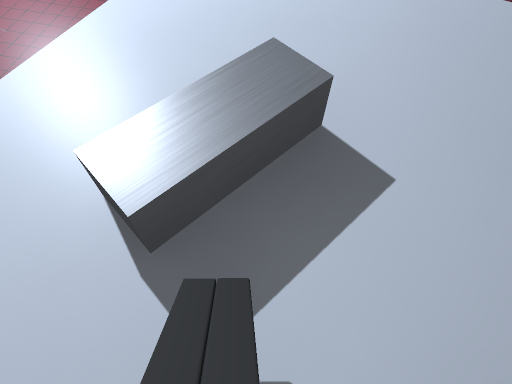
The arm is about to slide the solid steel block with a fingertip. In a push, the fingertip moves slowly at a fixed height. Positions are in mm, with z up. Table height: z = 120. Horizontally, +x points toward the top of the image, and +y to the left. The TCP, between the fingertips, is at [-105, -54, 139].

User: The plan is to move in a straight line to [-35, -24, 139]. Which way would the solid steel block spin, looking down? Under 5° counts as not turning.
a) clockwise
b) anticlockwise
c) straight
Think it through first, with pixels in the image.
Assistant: The push goes from [217, 295] to [155, 124].
In the image, it goes mostly up.
The center of mass is at [217, 135]. Projected to the push's height, it's at [216, 128].
The push's line passes left of the center of mass.
Pushing up, left of the center of mass, turns it clockwise.
Answer: a
